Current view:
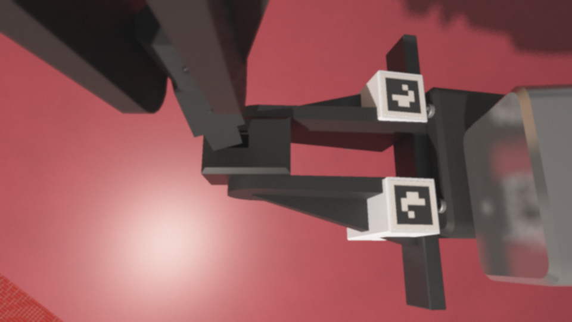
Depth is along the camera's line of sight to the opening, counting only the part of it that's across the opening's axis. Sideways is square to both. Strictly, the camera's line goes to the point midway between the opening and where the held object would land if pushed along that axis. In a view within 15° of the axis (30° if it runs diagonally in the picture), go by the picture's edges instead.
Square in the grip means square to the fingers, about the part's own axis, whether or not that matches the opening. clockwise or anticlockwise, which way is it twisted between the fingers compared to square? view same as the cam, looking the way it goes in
anticlockwise

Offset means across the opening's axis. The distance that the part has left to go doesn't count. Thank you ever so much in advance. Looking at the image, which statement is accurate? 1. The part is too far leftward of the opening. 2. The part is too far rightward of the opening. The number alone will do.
1

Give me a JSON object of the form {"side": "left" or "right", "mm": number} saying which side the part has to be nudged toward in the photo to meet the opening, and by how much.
{"side": "right", "mm": 2}

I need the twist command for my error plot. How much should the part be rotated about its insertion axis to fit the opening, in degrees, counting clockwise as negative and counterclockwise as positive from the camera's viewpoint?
-16°

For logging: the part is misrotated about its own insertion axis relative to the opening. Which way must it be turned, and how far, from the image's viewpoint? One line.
clockwise 16 degrees
